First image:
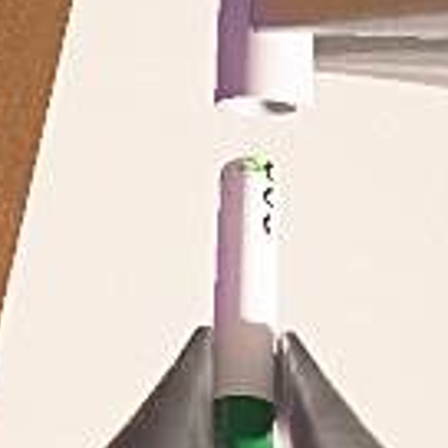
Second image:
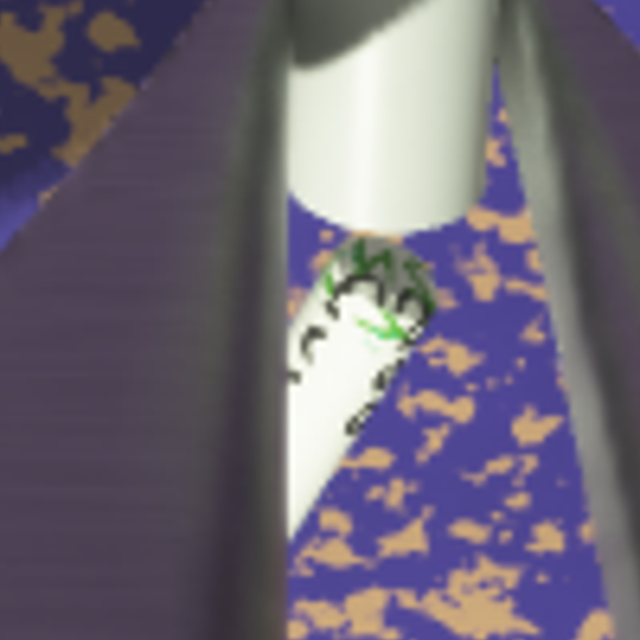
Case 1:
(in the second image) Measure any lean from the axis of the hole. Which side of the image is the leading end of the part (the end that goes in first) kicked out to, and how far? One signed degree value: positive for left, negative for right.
-24°

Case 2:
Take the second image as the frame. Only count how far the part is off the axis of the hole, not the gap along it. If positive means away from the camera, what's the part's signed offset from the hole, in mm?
+1.4 mm

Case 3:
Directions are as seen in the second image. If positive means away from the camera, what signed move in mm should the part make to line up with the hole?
-1.4 mm

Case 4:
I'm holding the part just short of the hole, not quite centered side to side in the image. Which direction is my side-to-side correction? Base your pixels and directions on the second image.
Leftward.
